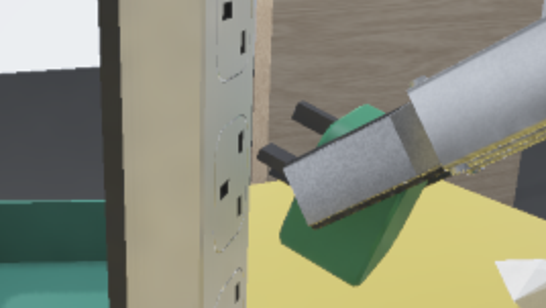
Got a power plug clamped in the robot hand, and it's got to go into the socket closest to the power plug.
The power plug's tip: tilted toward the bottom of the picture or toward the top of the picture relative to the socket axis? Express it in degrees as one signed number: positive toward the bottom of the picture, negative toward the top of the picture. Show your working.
Tip at (272, 144)
30 mm back along its center line: (352, 188)
If it were straight, that would be at (364, 153)
The difference has a component of 36.3 px toward the bottom of the picture
At about 3.16 px/mm, that's 36.3 / 3.16 = 11.5 mm
Its tail end leans asin(11.5 / 30) = 23° that way, so its tip points toward the top of the picture
So: -23
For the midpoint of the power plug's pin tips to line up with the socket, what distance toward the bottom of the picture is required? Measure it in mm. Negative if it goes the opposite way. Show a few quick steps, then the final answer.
Tip at (272, 144), socket at (231, 183)
Gap along the axis ≈ 9.0 mm
Pushed straight in, it lands at (246, 141)
Its miss has a component of 42.4 px toward the top of the picture
Scale that way ≈ 3.08 px/mm
Offset = 42.4 / 3.08 = 13.8 mm
So: 13.8
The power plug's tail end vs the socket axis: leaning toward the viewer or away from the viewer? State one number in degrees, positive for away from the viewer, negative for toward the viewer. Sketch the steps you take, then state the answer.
If it were straight, the power plug would be seen about 77° from end-on
It's seen about 74° from end-on
Its tail end leans 77 - 74 = 3° toward the viewer, so its tip points away from the viewer
So: -3
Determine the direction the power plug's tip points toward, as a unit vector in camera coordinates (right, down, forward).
[-0.82, -0.49, 0.30]
